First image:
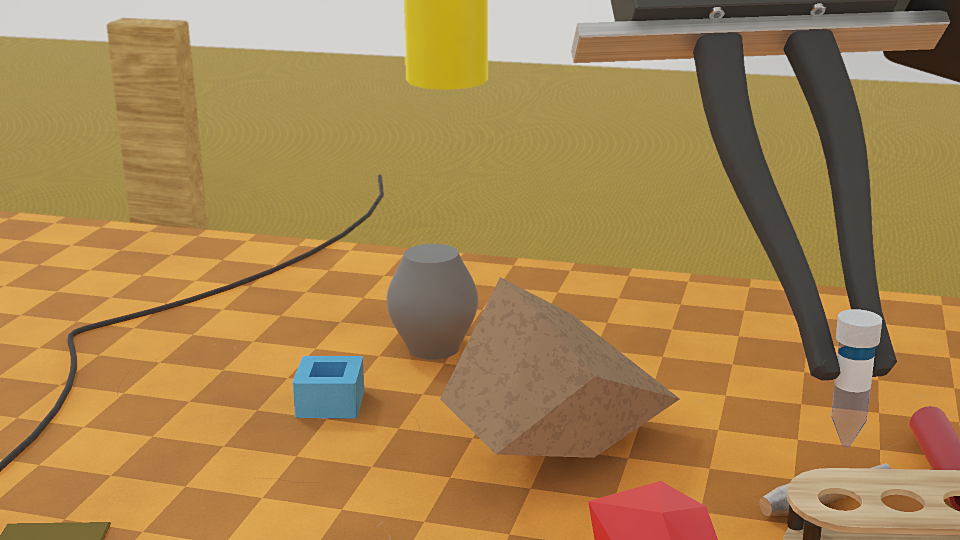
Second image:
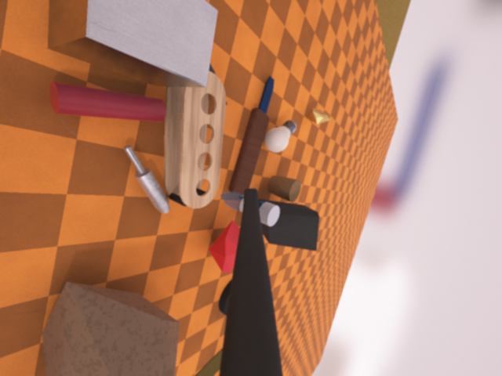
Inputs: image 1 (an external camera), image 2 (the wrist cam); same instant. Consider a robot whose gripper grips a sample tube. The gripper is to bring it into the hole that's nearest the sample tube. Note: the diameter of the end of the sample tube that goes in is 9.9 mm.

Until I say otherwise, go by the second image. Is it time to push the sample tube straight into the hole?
Yes. It's lined up and straight, so push it straight in.

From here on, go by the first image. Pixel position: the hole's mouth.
(839, 499)

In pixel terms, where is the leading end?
(845, 444)

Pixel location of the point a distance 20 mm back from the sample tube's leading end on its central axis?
(852, 383)

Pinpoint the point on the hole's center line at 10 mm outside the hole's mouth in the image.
(843, 469)

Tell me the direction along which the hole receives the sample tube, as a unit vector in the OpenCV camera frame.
[0.01, 0.93, 0.37]

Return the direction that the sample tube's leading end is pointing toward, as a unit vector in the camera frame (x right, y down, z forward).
[0.01, 0.93, 0.37]

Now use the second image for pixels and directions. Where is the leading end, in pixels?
(221, 195)

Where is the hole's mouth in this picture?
(203, 187)

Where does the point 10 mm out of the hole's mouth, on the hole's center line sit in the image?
(213, 191)

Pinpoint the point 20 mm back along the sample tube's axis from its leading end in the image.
(245, 204)

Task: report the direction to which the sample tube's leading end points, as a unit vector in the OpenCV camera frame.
[-0.77, -0.26, 0.58]

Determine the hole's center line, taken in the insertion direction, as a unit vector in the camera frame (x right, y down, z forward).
[-0.77, -0.26, 0.57]

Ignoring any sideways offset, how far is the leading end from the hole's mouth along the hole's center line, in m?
0.0182 m

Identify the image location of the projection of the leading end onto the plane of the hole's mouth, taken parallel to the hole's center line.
(203, 187)

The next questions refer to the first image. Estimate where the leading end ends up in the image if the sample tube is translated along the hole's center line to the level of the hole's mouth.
(839, 499)
